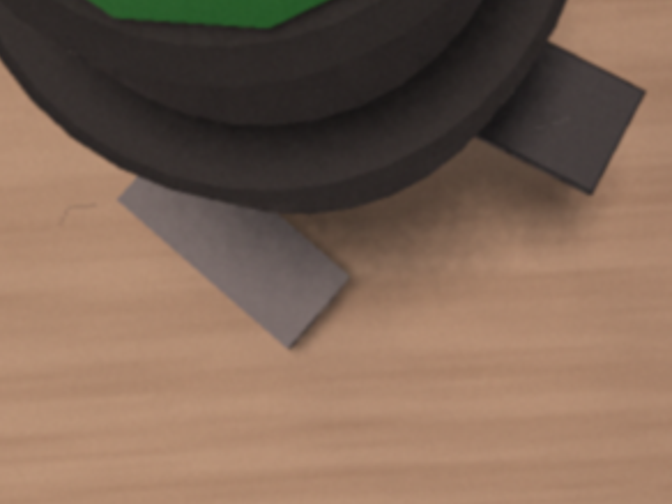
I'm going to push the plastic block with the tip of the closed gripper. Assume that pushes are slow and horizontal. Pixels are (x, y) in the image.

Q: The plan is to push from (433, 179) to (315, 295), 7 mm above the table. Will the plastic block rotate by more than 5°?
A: Yes.
